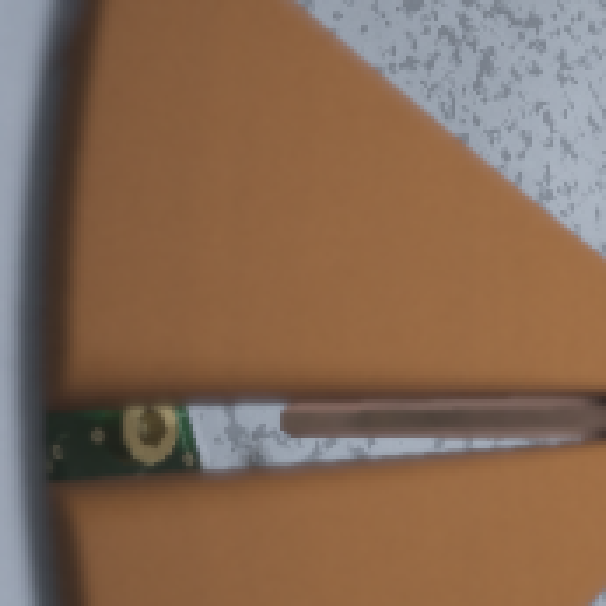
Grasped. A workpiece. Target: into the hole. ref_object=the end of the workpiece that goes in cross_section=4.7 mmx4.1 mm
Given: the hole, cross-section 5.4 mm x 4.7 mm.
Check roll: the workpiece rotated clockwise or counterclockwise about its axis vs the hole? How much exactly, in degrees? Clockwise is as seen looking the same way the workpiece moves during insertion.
Unclear from this view: somewhere between 24 degrees clockwise and 5 degrees counterclockwise. I'd look again from closer, or from another side.
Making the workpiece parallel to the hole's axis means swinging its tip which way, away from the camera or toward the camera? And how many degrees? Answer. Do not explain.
Toward, 5 degrees
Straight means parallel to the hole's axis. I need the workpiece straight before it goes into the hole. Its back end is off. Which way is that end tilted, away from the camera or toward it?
Toward the camera.
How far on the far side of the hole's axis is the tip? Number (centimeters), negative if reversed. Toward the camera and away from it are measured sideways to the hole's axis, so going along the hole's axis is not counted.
2.16
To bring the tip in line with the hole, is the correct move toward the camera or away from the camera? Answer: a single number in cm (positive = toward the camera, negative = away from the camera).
2.16
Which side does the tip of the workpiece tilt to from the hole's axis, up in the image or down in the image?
Up
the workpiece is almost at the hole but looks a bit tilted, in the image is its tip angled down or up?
its tip is angled up.
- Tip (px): (290, 420)
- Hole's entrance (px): (151, 427)
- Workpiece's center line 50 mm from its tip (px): (528, 418)
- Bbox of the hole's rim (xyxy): [135, 407, 166, 447]
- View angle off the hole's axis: 29 degrees
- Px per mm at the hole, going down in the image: 7.8
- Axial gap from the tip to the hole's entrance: 0.47 cm
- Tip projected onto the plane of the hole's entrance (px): (271, 421)
